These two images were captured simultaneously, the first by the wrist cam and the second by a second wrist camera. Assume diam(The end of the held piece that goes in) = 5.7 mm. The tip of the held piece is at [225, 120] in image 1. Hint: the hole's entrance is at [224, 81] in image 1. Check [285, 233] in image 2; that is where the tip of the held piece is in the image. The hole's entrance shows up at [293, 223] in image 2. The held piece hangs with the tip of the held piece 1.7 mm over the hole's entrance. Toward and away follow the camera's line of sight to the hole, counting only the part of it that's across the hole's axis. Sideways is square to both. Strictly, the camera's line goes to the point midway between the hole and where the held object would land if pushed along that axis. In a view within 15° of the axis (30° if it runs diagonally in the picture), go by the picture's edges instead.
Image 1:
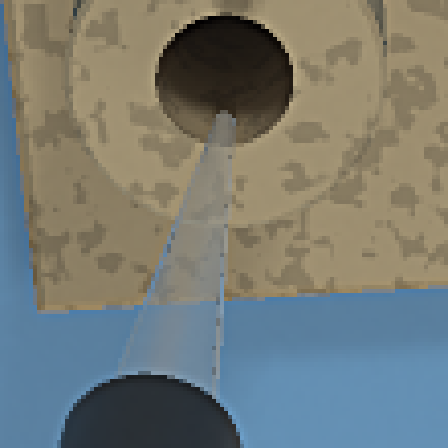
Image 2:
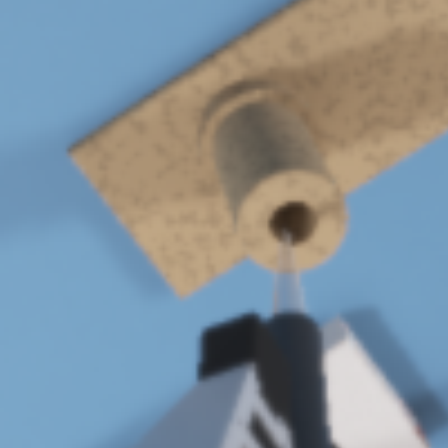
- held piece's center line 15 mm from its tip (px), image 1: [195, 255]
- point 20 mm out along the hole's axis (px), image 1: [215, 214]
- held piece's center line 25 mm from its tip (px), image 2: [289, 309]
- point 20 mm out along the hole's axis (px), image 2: [317, 281]
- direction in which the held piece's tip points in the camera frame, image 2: [-0.02, -0.44, 0.90]
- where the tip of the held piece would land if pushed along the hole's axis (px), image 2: [284, 229]
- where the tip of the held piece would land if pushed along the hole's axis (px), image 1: [225, 109]
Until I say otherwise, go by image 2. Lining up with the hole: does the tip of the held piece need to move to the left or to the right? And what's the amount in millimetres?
1.7 mm right
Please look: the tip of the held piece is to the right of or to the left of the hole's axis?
left
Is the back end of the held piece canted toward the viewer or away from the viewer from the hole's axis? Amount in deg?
4° toward
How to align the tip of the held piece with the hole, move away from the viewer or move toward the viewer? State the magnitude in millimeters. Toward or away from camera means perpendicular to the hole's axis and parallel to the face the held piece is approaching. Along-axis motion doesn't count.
0.3 mm toward
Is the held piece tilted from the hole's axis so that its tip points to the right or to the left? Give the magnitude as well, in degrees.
8° right
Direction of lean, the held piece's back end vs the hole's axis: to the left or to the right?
left
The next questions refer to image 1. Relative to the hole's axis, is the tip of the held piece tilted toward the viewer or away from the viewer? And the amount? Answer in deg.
8° toward
